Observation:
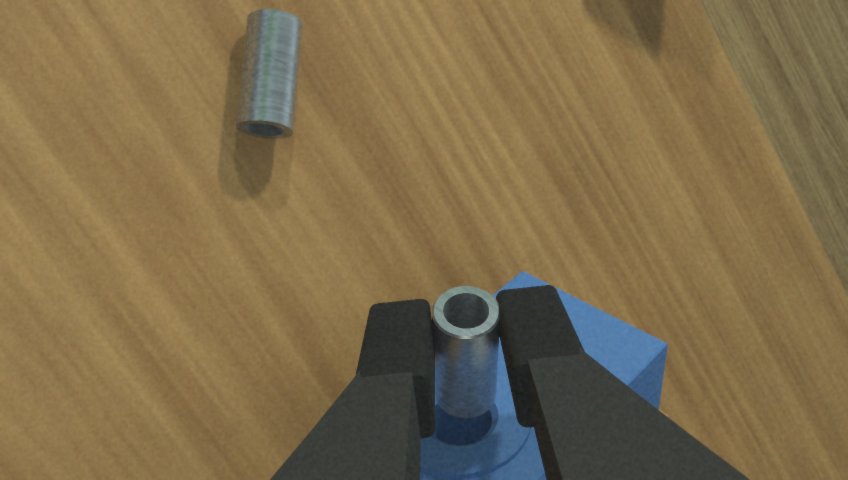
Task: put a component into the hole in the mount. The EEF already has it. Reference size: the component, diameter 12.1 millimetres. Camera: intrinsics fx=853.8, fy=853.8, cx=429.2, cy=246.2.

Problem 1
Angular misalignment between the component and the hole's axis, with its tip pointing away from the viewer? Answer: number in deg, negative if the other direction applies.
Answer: 8
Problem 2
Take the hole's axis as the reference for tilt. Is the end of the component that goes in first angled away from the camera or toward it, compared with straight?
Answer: away
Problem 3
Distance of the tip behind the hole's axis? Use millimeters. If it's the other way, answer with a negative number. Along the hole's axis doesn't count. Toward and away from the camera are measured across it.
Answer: 1
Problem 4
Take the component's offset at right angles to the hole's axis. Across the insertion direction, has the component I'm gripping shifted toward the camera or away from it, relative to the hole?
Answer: It has shifted away from the camera.
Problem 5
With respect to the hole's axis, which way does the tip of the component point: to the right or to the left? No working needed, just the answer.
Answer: left
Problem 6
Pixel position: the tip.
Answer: [465, 391]
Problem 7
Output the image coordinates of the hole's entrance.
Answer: [459, 415]
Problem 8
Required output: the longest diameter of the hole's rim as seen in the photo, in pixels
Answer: 64
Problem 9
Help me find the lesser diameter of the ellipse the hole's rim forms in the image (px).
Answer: 49
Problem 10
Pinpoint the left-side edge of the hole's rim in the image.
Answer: [427, 417]
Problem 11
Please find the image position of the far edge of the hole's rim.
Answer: [458, 391]
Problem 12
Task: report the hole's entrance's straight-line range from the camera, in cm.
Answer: 17.3 cm
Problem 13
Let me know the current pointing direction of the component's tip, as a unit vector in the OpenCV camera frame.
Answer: [0.02, 0.69, 0.72]
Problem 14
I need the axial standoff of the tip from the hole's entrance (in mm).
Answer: 5
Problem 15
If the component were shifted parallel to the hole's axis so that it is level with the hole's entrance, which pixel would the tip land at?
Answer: [466, 409]
